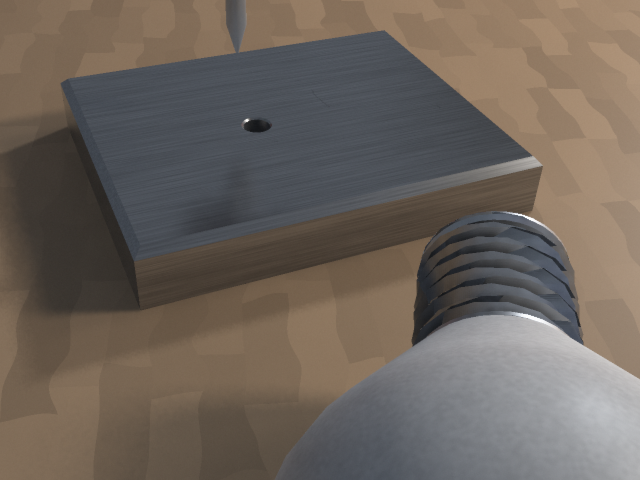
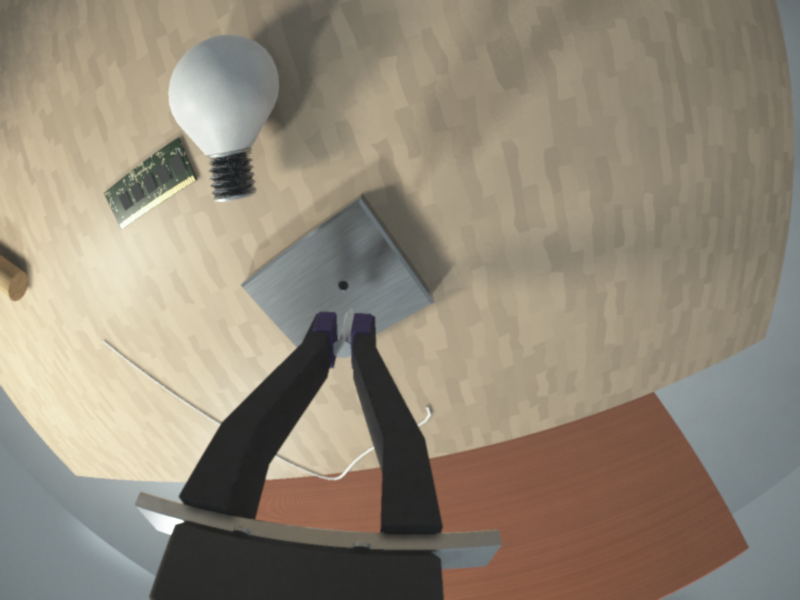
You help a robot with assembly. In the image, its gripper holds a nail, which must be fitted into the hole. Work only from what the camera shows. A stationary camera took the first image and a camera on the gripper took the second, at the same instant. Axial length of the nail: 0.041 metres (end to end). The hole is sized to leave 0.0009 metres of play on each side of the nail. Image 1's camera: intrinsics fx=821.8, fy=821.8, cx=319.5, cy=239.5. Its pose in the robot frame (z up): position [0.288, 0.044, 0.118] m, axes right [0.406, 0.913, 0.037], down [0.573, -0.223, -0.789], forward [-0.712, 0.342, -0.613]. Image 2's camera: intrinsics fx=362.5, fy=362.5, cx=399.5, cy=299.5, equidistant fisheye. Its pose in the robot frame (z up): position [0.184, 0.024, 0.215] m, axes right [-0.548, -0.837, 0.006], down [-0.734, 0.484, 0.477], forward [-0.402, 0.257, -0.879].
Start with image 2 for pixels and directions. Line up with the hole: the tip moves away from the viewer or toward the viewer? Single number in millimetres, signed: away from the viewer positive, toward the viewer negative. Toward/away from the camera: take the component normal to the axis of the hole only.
-4.9
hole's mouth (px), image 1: [256, 124]
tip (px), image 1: [237, 52]
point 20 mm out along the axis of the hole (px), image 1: [255, 49]
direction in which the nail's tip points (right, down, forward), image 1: [-0.04, 0.79, 0.62]
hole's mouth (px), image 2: [343, 285]
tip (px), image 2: [351, 308]
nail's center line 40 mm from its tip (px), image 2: [342, 347]
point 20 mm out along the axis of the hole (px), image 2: [338, 301]
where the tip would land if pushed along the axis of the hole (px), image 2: [354, 295]
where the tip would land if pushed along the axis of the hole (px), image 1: [238, 108]
